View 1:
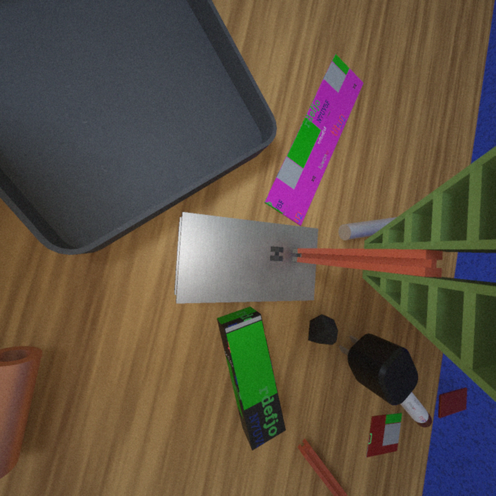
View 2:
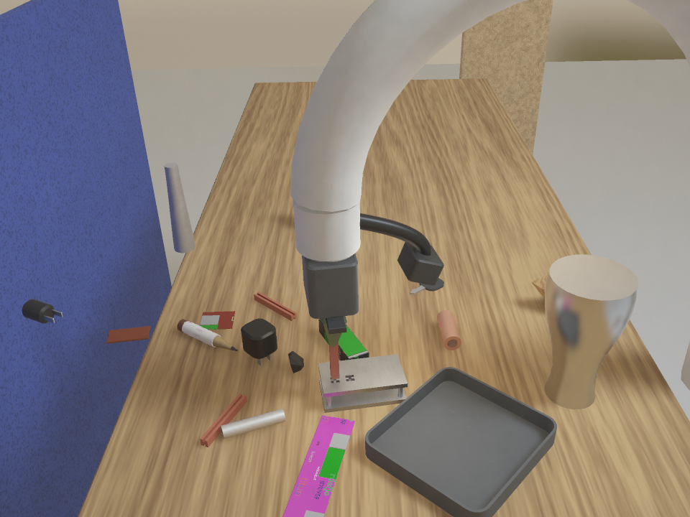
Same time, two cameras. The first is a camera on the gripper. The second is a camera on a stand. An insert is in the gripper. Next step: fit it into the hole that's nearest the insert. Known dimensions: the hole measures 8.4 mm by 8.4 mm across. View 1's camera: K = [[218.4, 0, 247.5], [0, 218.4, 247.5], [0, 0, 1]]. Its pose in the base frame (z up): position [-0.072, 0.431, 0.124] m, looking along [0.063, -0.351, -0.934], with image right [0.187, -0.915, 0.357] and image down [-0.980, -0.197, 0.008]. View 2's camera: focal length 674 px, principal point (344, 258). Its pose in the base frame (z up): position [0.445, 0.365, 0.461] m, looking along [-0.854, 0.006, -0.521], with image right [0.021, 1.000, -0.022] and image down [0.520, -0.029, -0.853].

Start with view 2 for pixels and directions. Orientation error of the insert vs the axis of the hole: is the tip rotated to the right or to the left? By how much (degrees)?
0°
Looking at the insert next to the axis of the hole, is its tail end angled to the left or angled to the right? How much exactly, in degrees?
0°
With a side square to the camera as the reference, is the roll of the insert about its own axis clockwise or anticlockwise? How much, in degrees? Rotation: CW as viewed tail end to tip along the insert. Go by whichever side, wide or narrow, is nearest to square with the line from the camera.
Unclear from this view: somewhere between 2° clockwise and 40° anticlockwise. I'd look again from closer, or from another side.
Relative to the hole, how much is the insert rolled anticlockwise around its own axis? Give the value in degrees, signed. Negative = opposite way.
0
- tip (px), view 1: (303, 255)
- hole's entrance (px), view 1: (298, 255)
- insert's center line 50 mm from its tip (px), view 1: (381, 260)
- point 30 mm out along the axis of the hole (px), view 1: (334, 257)
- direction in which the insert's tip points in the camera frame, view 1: [-0.36, -0.01, 0.93]
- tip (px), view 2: (334, 376)
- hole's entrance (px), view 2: (334, 379)
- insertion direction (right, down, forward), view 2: [0.02, 0.85, 0.52]
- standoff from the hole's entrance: 5 mm
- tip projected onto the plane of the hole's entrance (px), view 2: (335, 379)
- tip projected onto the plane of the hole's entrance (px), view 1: (298, 255)
